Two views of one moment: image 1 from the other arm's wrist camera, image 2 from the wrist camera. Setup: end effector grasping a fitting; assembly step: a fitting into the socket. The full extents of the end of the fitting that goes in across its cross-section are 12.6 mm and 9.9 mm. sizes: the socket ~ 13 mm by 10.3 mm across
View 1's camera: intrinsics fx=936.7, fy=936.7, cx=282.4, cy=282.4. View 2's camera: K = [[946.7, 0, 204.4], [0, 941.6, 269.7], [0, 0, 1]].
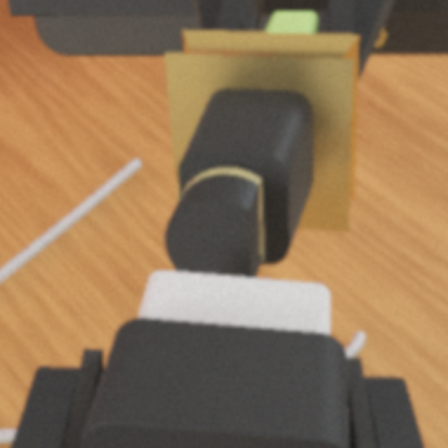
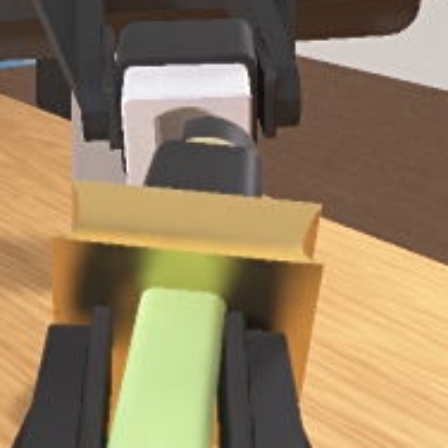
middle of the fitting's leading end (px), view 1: (218, 249)
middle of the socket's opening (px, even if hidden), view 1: (236, 347)
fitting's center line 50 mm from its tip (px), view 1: (283, 88)
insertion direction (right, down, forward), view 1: [-0.04, 0.55, -0.83]
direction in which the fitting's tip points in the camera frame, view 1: [-0.14, 0.52, -0.84]
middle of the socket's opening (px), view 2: (188, 153)
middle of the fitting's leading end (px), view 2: (210, 158)
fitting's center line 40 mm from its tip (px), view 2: (177, 368)
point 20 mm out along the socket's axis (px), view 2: (189, 230)
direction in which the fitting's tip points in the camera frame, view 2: [0.08, -0.60, 0.80]
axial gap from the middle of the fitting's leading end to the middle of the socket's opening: 11 mm
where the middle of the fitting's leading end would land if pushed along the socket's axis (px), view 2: (209, 120)
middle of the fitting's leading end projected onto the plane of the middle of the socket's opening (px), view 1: (208, 304)
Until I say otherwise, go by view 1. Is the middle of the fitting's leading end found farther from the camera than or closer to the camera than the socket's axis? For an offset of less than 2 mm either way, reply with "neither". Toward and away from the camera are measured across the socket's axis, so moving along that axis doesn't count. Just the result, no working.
closer
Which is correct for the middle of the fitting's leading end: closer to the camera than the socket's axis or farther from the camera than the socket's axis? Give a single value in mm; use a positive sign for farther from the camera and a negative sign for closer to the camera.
-5
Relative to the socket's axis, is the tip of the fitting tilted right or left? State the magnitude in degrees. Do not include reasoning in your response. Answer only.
left, 6°
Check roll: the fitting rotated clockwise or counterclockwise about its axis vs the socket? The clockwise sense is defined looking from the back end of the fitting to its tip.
clockwise
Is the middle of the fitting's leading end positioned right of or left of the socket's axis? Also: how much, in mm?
left, 3 mm
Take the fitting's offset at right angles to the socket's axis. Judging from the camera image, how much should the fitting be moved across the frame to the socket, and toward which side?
3 mm toward the right
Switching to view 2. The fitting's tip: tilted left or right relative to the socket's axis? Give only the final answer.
right
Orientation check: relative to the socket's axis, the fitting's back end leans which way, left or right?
left
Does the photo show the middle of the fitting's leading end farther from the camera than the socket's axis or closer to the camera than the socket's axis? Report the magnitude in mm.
closer, 5 mm
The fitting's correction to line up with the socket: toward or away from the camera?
Away
